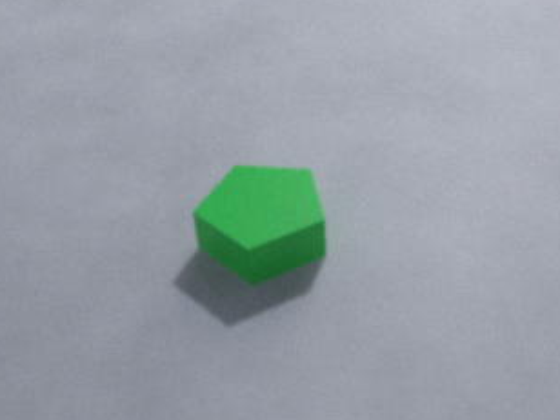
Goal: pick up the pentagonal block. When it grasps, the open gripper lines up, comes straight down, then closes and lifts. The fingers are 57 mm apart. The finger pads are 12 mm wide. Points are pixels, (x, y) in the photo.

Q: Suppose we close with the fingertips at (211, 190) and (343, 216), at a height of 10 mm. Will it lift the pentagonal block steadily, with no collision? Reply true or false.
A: true
